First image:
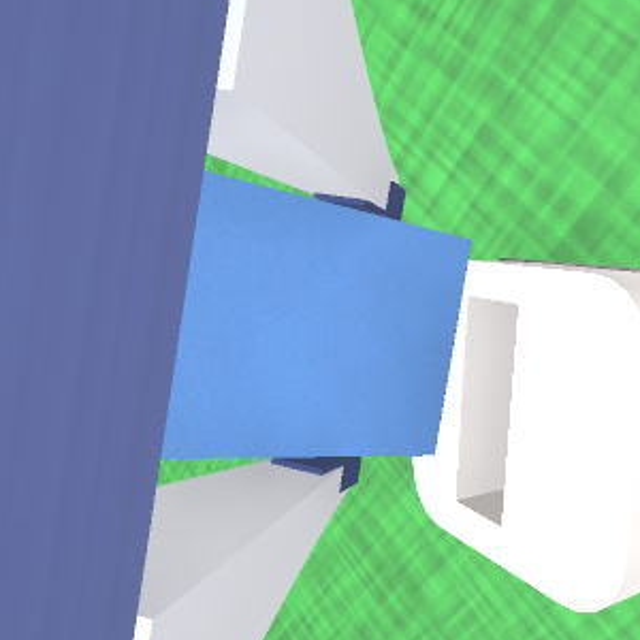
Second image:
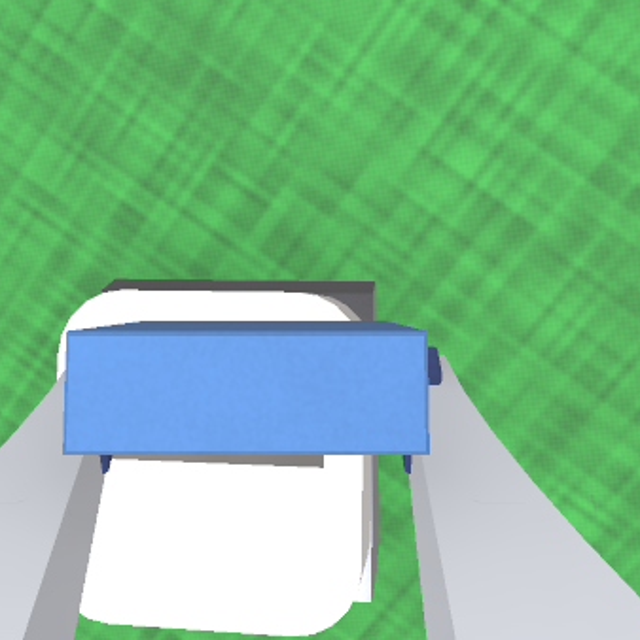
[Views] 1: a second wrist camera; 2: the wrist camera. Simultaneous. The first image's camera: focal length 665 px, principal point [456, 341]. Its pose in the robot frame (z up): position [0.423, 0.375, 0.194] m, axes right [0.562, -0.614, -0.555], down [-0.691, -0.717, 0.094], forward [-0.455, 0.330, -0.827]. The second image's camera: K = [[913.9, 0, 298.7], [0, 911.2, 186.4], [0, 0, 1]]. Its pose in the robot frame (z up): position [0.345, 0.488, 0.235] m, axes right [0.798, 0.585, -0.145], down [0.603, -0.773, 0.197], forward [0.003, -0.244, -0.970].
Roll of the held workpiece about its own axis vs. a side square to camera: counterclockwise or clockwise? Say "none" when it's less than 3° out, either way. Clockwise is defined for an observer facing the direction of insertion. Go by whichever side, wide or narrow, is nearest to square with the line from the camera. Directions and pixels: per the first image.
clockwise

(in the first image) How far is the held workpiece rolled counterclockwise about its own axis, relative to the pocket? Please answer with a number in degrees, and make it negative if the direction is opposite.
+1

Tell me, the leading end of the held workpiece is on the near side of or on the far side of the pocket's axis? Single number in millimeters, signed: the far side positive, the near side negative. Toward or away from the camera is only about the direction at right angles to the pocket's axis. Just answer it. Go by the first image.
+8.1

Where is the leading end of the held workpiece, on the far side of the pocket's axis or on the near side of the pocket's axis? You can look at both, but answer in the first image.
far side

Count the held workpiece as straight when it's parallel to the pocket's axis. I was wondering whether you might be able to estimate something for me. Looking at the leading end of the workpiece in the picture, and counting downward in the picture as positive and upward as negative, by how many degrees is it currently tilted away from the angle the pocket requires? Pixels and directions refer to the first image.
+8°

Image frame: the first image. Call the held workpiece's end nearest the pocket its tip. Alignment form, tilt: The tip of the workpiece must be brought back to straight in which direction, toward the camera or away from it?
The tip must be brought back 3° toward the camera.

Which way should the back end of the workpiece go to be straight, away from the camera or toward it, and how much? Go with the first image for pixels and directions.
Away from the camera, 3 degrees.
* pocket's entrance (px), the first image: [484, 409]
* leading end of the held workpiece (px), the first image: [433, 343]
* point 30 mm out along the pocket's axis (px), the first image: [347, 428]
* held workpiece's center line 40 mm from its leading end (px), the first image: [238, 319]
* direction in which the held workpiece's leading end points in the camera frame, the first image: [0.77, 0.10, 0.63]
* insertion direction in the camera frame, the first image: [0.79, -0.04, 0.61]
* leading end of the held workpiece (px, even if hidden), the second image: [264, 360]
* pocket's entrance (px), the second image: [206, 421]
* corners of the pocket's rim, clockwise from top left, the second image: [95, 376], [324, 383], [323, 467], [92, 458]
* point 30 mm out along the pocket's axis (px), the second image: [157, 445]
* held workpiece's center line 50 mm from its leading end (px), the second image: [249, 388]
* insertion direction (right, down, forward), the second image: [0.15, 0.13, 0.98]
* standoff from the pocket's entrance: 5.0 mm
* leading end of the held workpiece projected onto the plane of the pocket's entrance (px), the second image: [269, 359]
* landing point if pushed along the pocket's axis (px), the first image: [453, 342]
